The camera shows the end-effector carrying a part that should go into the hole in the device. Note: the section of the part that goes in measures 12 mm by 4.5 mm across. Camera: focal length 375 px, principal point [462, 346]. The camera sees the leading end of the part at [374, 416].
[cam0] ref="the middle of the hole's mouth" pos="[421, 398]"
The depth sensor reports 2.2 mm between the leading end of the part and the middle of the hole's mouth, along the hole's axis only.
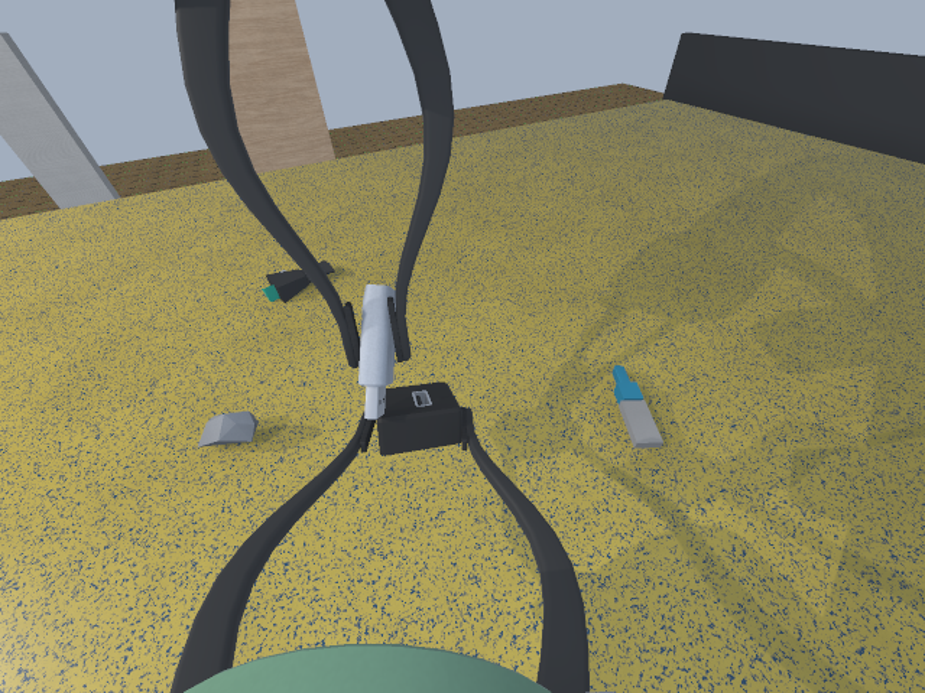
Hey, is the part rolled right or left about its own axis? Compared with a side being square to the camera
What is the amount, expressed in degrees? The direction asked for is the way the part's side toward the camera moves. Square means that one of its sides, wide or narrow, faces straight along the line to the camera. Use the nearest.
Left, 14 deg

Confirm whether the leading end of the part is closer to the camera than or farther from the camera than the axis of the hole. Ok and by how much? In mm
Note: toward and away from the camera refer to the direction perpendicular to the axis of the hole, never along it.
Closer, 15.4 mm

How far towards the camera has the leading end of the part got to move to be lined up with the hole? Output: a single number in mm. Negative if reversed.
-15.4

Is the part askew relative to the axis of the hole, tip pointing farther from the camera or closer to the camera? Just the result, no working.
Closer

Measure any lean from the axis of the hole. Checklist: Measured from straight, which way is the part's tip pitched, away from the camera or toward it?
The tip is pitched 19° toward the camera.
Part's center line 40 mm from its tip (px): [380, 309]
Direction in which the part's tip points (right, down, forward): [-0.05, 1.00, -0.01]
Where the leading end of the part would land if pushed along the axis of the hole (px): [375, 421]
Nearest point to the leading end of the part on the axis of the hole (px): [421, 393]
